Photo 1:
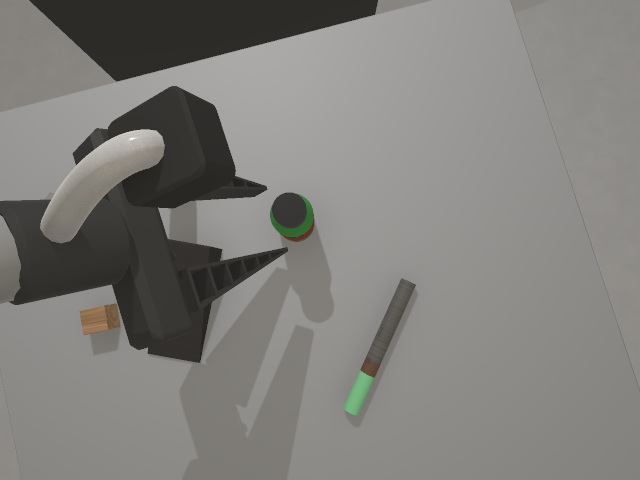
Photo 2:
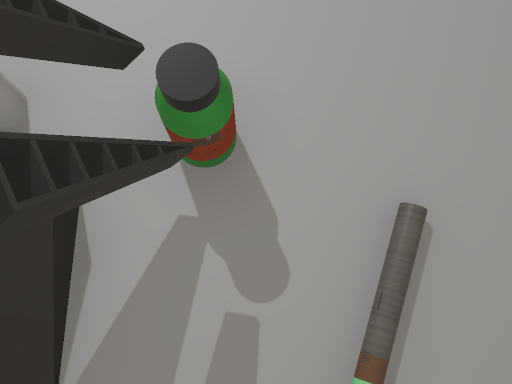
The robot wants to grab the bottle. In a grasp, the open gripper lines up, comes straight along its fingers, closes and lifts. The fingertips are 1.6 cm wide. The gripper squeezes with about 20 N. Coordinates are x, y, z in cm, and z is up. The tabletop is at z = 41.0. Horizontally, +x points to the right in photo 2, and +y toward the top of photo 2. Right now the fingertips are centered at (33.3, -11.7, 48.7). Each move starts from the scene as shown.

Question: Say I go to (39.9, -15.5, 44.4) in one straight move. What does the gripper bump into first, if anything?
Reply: The bottle

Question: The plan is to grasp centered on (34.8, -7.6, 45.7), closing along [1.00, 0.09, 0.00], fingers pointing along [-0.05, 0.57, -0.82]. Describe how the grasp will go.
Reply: It's held firmly, and lifts cleanly.

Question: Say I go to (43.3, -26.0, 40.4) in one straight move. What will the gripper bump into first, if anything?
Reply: The bottle

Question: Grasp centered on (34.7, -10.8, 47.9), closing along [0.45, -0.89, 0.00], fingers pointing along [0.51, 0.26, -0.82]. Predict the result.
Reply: It's held firmly, and lifts cleanly.

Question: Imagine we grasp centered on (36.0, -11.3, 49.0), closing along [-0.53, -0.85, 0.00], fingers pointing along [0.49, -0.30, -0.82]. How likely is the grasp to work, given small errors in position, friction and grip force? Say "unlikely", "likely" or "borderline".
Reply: likely

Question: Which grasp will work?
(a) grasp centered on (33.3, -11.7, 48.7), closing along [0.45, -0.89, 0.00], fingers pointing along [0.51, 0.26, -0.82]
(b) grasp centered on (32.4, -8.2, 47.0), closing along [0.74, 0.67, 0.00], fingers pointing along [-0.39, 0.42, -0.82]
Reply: (b)

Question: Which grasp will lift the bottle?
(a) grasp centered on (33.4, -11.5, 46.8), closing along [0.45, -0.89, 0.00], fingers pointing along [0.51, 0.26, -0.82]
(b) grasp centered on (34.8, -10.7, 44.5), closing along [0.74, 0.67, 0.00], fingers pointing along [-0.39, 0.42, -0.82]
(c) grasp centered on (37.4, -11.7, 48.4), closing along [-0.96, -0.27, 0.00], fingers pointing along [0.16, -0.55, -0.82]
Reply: (b)
